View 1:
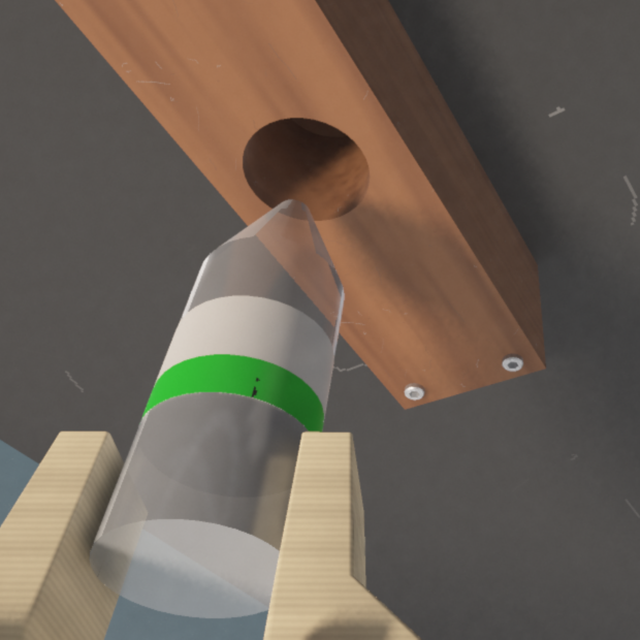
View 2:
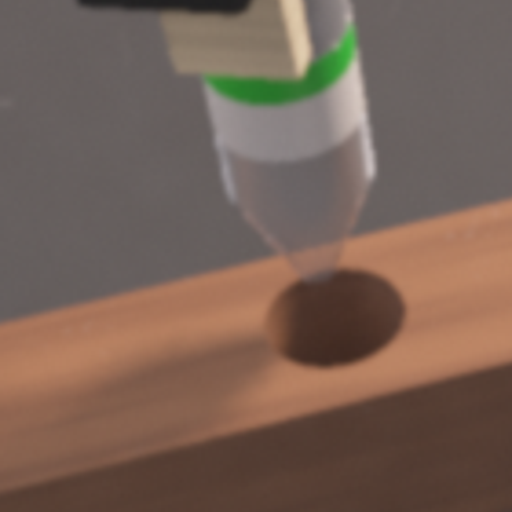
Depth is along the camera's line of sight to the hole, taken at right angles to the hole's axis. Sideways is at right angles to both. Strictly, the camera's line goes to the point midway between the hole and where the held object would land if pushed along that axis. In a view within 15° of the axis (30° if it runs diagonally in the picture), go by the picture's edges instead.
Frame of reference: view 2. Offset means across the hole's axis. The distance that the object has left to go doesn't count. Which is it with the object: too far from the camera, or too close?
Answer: Too far from the camera, 1.3 mm.
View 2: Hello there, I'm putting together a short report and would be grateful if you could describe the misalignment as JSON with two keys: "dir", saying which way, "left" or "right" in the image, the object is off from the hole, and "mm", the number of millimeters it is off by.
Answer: {"dir": "left", "mm": 1.3}
